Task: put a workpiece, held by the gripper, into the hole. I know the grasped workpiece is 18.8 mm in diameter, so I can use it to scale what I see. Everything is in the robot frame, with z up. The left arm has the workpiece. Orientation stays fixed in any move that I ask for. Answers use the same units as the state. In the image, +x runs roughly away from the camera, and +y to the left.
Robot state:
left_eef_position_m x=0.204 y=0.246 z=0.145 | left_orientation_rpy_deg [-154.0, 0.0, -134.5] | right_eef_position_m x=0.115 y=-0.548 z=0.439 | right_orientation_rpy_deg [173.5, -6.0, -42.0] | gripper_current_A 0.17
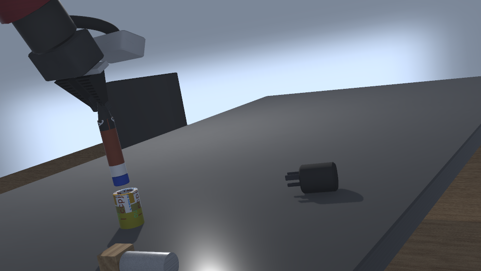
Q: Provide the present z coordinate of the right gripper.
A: 0.439 m
